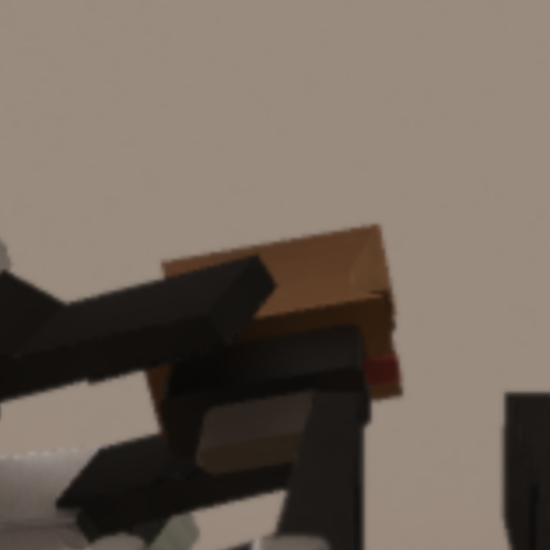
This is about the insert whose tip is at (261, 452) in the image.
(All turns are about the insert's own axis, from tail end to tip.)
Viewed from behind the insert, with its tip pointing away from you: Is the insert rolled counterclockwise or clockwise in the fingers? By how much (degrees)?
19° counterclockwise
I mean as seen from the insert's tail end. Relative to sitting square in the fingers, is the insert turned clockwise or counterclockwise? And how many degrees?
19° counterclockwise
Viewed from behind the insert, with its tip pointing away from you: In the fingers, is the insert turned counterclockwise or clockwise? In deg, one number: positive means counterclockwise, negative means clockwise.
19
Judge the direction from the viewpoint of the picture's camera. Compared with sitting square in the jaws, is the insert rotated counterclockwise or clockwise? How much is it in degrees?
19° clockwise
